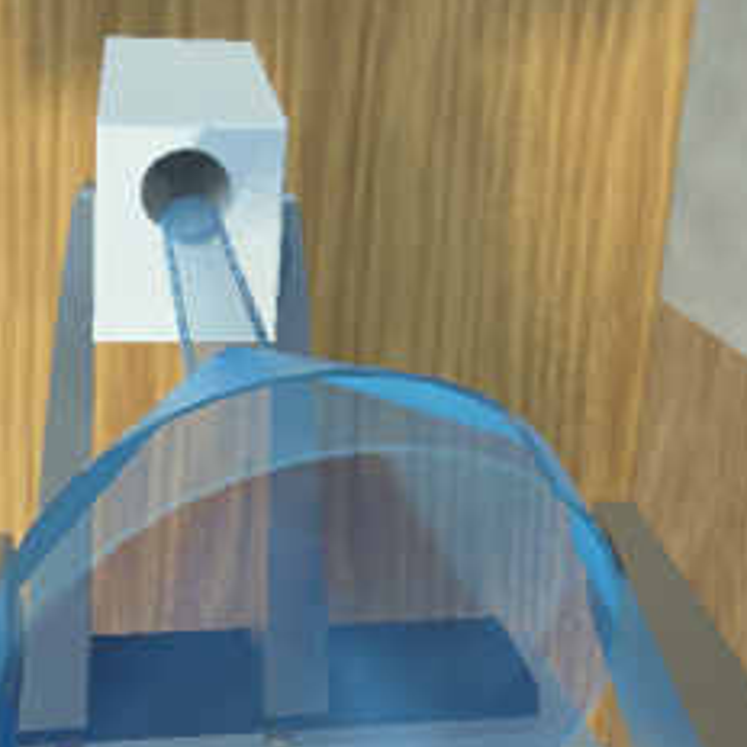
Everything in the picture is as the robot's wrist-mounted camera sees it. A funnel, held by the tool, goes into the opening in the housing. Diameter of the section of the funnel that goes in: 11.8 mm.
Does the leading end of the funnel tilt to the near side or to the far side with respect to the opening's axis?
near side
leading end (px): (190, 223)
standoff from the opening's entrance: 0.11 cm
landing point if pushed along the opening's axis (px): (190, 220)
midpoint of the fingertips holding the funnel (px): (306, 562)
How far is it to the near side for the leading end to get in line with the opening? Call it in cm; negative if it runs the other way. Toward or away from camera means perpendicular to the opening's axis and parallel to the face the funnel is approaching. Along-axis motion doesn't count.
+0.46
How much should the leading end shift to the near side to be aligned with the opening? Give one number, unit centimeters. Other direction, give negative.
+0.46
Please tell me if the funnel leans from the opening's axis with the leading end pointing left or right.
left
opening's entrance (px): (186, 192)
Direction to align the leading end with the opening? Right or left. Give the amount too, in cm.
left, 0.01 cm
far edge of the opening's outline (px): (191, 235)
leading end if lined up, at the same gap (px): (186, 194)
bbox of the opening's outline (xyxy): [139, 148, 231, 235]
